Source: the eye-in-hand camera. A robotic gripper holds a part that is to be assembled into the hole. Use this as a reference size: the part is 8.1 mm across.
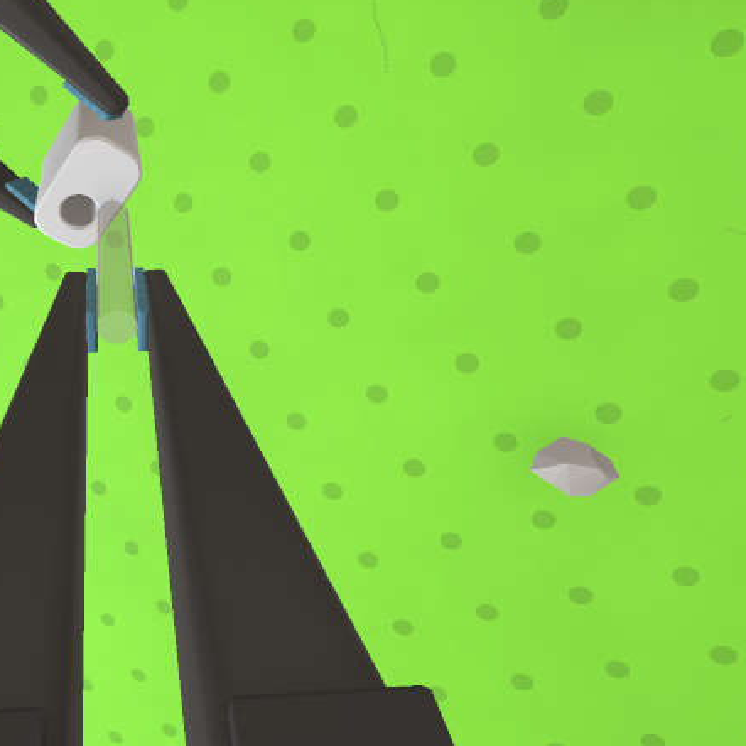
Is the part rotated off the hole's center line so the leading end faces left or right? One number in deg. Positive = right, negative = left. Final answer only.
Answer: 0
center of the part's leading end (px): [112, 212]
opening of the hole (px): [79, 211]
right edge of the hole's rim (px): [97, 211]
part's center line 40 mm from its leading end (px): [116, 306]
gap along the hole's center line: 0.8 mm
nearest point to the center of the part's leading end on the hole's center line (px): [79, 213]
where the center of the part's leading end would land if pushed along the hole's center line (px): [112, 211]
